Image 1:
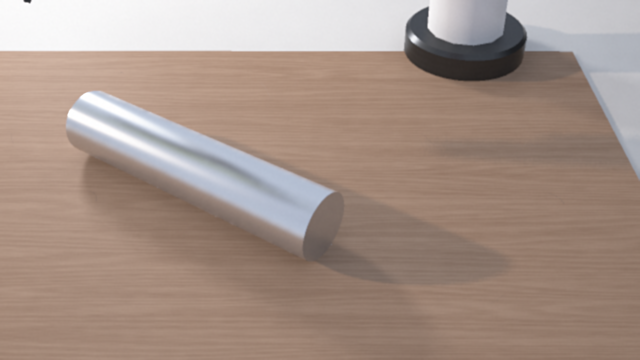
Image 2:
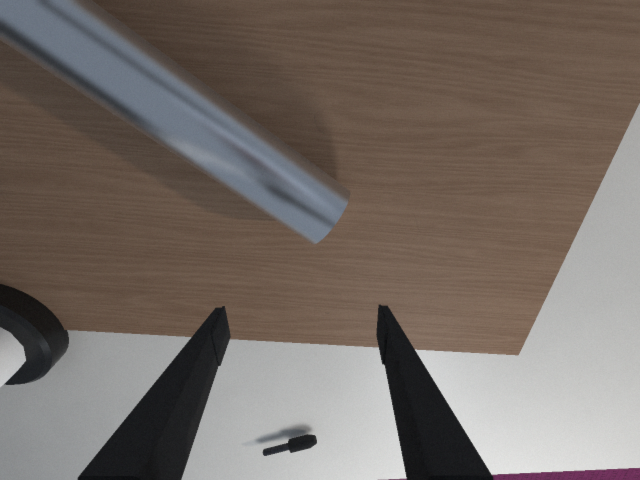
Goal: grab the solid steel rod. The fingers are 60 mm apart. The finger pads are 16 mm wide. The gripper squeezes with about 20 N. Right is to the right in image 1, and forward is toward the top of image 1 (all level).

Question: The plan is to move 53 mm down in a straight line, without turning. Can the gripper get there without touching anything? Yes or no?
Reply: Yes
